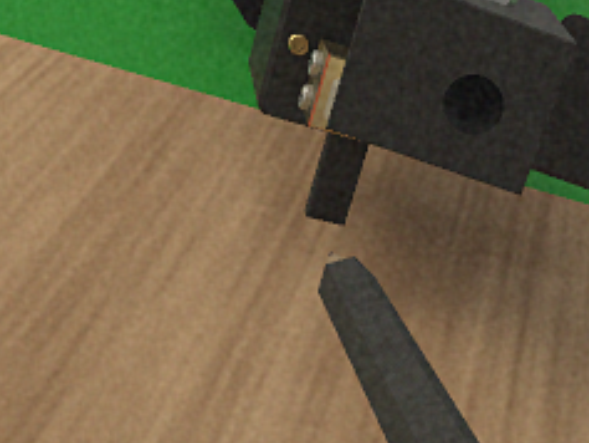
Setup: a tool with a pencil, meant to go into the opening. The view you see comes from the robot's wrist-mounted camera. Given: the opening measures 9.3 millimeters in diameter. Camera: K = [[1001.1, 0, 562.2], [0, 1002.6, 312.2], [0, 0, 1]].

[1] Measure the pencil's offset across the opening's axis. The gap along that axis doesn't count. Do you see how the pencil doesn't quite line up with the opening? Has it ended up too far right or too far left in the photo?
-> It's ended up too far left.
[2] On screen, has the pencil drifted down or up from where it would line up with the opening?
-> Down
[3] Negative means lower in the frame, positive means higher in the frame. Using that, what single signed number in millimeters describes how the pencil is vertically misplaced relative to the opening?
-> -20.5 mm
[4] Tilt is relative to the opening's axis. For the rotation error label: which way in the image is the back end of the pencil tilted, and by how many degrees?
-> Right, 17°
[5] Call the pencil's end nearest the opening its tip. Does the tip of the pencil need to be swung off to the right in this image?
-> Yes.
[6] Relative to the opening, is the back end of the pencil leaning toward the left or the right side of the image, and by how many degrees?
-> Toward the right side, 17 degrees
